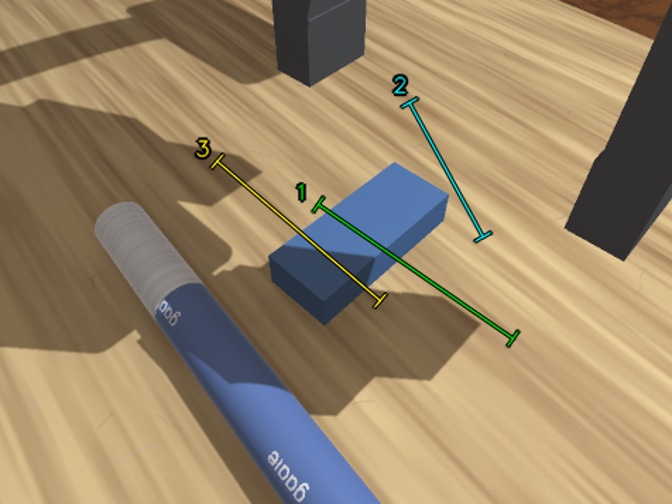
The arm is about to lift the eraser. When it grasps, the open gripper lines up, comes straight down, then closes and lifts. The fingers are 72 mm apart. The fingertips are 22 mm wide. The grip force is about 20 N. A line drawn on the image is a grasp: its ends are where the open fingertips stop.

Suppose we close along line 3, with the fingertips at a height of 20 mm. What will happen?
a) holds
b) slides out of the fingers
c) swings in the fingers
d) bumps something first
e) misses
e
